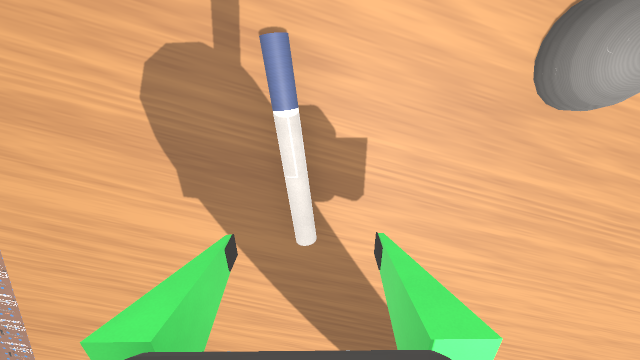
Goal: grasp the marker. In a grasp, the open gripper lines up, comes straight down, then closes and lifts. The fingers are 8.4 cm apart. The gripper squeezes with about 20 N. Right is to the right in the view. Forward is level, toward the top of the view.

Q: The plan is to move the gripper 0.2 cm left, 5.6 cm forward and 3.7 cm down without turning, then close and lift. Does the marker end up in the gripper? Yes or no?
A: Yes

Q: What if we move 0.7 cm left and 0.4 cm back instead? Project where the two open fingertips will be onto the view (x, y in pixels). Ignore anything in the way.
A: (225, 249) and (362, 247)

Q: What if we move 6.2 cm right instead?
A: (338, 244) and (477, 242)

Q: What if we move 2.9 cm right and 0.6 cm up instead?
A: (282, 250) and (426, 248)

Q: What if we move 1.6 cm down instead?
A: (243, 228) and (369, 227)

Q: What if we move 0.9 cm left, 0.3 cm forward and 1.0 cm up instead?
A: (213, 250) and (362, 248)

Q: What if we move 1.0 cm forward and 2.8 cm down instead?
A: (246, 206) and (367, 205)

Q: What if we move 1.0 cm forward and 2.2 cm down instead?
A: (243, 211) and (369, 210)
